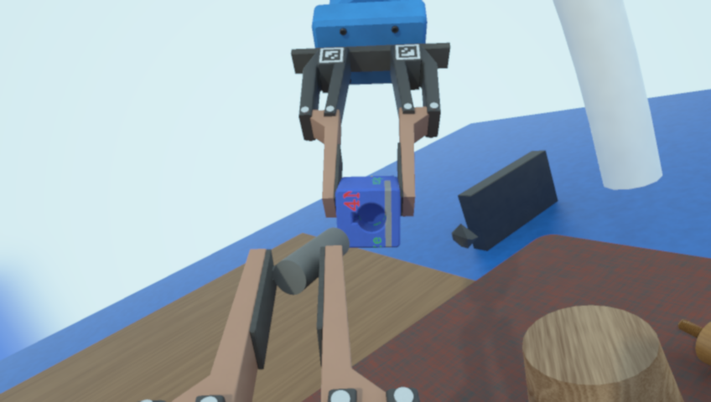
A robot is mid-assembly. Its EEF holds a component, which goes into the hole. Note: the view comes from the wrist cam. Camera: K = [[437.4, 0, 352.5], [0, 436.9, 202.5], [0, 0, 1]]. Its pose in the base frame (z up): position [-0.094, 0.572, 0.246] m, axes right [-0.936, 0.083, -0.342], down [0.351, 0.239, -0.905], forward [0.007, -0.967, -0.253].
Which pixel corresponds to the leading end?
(335,242)
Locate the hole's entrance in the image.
(371,218)
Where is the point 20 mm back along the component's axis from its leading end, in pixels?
(313,259)
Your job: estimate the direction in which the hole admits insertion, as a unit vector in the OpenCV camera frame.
[0.06, -0.26, 0.96]
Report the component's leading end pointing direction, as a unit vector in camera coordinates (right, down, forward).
[0.39, -0.25, 0.89]
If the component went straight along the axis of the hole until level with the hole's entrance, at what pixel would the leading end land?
(341,220)
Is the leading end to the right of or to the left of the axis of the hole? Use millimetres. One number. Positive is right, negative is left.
-14
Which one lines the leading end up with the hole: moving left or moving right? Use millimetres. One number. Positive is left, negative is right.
-14
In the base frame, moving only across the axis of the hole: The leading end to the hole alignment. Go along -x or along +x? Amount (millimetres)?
14 mm -x
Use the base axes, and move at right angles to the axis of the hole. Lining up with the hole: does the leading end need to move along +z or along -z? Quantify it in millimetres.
4 mm -z
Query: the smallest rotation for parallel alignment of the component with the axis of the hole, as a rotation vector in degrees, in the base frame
[-6, 0, 18]
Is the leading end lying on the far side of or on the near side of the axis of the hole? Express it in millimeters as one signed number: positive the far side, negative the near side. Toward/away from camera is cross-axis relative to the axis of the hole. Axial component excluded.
4
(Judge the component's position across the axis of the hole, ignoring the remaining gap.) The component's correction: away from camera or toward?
Toward the camera.
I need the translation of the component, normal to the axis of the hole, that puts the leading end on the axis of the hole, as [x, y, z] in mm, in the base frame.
[-14.1, 2.2, -3.6]
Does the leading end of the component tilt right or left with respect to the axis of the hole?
Right
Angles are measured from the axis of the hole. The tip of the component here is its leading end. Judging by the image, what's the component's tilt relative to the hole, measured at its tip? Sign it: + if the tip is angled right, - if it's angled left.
19°
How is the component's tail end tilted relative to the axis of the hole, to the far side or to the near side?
Far side
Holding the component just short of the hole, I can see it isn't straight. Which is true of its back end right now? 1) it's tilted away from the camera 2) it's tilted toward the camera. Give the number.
1
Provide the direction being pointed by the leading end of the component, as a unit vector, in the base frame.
[-0.45, -0.89, -0.13]
